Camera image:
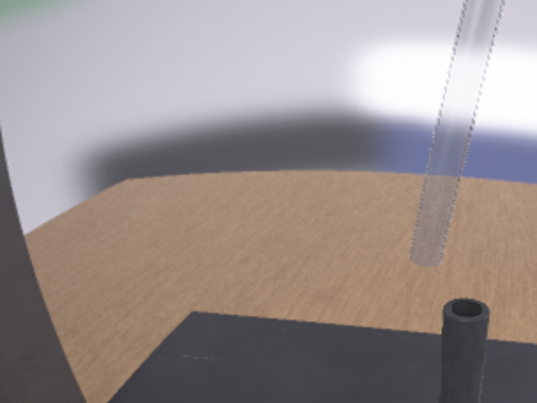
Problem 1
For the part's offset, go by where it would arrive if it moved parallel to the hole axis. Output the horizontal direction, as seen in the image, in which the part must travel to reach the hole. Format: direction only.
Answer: right
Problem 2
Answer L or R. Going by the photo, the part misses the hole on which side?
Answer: L
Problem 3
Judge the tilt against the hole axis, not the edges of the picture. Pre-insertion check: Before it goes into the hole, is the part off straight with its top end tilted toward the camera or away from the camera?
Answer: Its top end is tilted 4° toward the camera.
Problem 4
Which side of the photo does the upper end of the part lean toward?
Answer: The right.
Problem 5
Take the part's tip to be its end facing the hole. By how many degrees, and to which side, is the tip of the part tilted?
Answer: 9° to the left
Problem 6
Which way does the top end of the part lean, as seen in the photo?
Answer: Right
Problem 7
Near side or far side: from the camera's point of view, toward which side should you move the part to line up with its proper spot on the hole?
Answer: Far side
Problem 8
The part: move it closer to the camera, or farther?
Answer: Farther
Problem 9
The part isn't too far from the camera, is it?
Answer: No, it isn't.
